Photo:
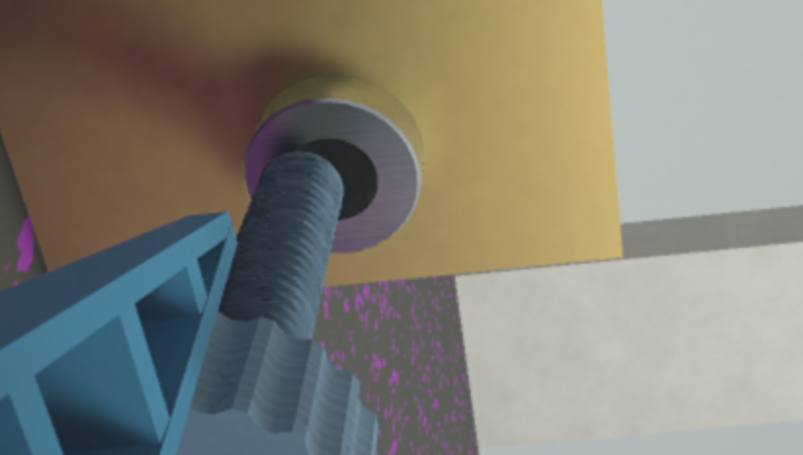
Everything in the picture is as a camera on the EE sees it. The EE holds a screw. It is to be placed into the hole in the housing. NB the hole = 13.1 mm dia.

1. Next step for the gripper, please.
Tilt the screw's tail end 2° to the far side, pivoting on its tip. Shift the screw 3.6 mm right and 1.8 mm to the near side. Then slide it straight in.
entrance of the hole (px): (331, 180)
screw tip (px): (301, 188)
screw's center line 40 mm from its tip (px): (244, 375)
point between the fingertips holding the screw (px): (247, 363)
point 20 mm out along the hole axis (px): (307, 261)
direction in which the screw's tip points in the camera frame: [-0.02, -0.35, 0.94]
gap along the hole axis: 1.4 mm
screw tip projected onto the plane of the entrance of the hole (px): (303, 183)
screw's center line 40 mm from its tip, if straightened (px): (232, 386)
